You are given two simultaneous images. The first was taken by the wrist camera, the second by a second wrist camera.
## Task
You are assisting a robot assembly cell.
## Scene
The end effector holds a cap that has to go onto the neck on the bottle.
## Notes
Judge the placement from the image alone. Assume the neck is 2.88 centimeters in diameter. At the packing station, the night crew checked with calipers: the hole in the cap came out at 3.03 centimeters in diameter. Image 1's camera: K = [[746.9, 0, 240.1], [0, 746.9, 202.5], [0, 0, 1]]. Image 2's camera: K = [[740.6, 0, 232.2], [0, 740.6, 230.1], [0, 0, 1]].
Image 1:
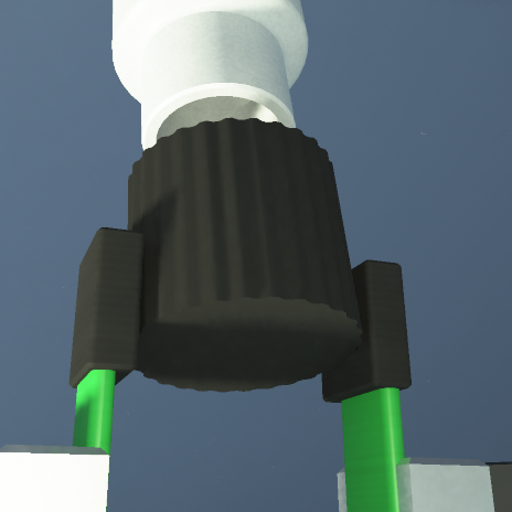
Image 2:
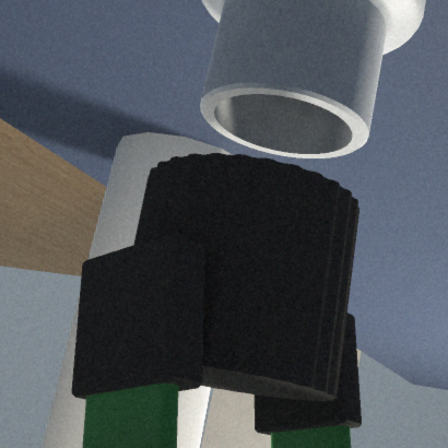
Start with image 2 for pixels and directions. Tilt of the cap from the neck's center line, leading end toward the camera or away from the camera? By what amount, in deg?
away, 2.3°
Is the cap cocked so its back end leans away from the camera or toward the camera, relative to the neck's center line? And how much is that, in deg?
toward, 2.3°
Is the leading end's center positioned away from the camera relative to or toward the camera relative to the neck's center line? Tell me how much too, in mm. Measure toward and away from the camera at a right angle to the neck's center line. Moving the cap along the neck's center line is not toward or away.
away, 2 mm
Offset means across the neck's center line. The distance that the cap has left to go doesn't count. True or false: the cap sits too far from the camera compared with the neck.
True
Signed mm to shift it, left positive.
-2 mm
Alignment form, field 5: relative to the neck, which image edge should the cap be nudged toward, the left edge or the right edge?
Right edge
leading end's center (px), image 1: (231, 184)
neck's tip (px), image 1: (219, 141)
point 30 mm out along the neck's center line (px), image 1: (232, 279)
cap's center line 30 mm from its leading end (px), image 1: (245, 346)
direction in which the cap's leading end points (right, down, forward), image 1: [-0.07, -0.83, 0.55]
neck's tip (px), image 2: (282, 126)
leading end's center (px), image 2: (253, 196)
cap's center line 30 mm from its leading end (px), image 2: (223, 377)
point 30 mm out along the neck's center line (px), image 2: (247, 299)
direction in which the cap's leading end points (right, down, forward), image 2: [0.16, -0.95, 0.28]
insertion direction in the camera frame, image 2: [0.20, -0.95, 0.24]
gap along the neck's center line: 13 mm
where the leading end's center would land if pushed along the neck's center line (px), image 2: (267, 127)
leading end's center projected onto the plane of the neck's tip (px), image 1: (225, 130)
